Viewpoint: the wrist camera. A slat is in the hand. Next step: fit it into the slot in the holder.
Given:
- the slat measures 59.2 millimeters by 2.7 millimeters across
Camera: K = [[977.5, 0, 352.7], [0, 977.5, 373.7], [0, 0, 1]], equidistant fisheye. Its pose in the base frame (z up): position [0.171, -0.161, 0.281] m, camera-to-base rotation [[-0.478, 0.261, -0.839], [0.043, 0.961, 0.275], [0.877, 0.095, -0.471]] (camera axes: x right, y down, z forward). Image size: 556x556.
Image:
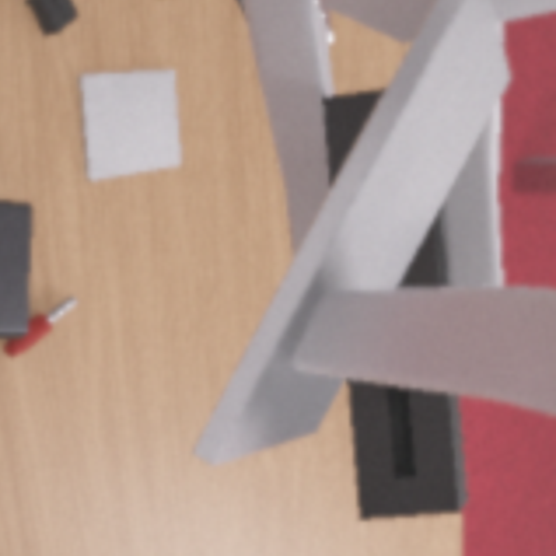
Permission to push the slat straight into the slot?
Not yet. Tilt the slat's back end 2° right and 3° up in the image, pivoting on its leading end. Twist it 35° counterclockwise, as seen from its back end. Shift the slat 5.5 mm left and 4.2 mm down in the image. Then guide it straight in.
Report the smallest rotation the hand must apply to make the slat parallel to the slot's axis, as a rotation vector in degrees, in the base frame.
[0, -2, -3]
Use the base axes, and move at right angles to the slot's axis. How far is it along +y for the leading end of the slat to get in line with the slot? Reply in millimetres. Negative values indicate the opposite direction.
4.1
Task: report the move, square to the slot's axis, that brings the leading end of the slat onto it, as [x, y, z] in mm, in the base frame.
[3.0, 4.1, -4.8]
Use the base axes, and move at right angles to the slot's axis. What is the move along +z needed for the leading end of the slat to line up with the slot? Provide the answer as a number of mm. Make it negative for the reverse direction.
-4.8
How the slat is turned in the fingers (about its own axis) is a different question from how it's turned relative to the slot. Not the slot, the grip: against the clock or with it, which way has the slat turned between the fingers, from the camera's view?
with
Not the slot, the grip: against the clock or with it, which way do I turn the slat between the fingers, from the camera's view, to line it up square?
against
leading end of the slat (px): (405, 251)
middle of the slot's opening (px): (389, 297)
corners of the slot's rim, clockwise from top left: (362, 127), (383, 124), (416, 476), (394, 478)
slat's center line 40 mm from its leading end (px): (341, 213)
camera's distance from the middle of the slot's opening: 16.3 cm
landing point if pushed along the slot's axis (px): (422, 272)
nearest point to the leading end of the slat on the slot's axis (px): (367, 280)
